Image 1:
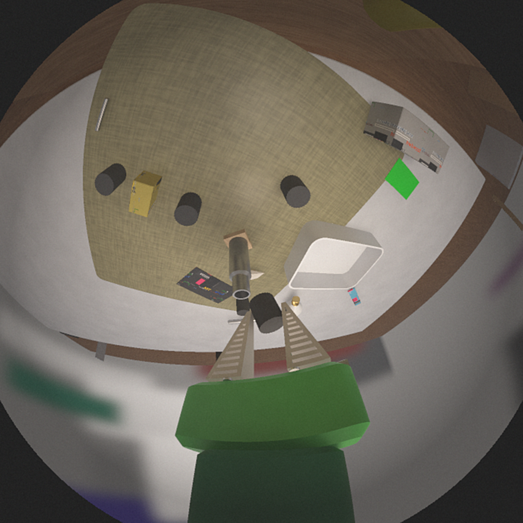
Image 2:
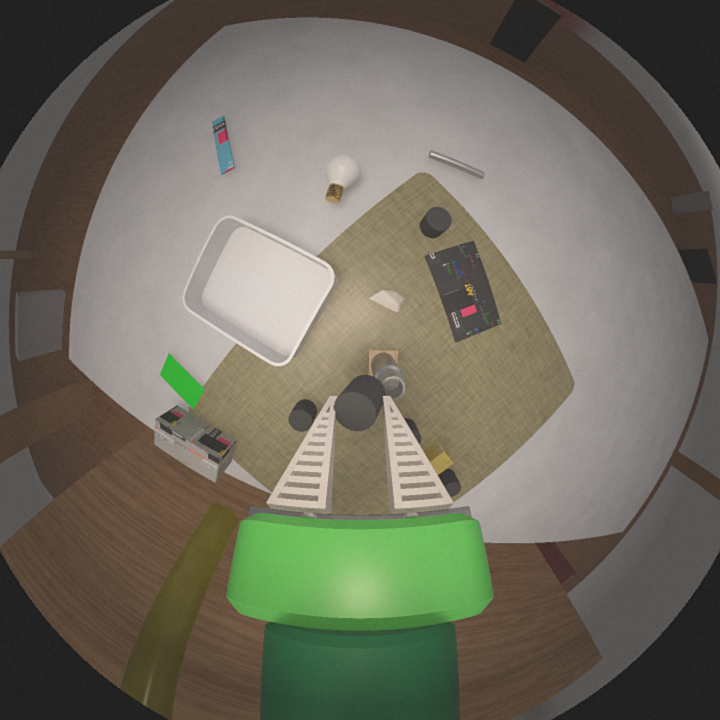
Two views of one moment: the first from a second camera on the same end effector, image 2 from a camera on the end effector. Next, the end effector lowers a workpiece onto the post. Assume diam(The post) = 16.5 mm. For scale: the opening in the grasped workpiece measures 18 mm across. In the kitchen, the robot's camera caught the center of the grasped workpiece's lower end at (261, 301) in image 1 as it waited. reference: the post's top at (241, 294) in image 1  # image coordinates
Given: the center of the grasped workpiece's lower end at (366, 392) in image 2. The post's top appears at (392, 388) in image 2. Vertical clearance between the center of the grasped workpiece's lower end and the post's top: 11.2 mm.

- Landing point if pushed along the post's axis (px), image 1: (259, 290)
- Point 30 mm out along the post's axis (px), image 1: (244, 325)
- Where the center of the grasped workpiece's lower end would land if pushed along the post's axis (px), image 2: (366, 386)
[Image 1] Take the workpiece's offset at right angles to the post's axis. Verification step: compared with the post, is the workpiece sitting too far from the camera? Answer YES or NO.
NO
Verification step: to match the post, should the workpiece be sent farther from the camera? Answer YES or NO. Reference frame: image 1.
YES
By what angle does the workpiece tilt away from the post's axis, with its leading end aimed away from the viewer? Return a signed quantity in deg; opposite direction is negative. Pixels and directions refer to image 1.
9
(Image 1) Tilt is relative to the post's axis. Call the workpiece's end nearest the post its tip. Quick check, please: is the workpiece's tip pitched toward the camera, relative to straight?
No
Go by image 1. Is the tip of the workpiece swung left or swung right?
It's swung left.
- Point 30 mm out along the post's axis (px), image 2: (399, 406)
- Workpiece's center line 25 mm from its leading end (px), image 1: (272, 324)
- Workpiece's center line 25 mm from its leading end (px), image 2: (354, 411)
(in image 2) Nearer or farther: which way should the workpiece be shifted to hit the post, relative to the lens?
Farther
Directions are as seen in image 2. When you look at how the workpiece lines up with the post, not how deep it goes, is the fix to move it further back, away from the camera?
Yes
